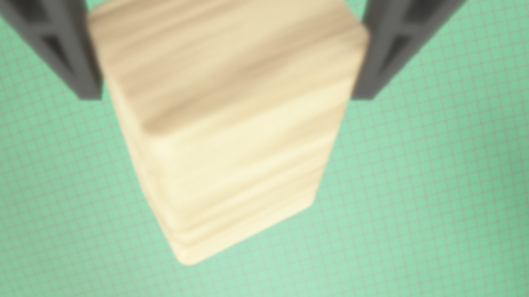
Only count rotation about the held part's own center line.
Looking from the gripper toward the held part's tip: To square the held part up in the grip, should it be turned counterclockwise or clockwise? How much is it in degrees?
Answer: 27.4° clockwise
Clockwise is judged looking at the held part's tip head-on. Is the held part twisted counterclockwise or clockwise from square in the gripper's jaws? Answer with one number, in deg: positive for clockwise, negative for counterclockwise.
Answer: 27.4
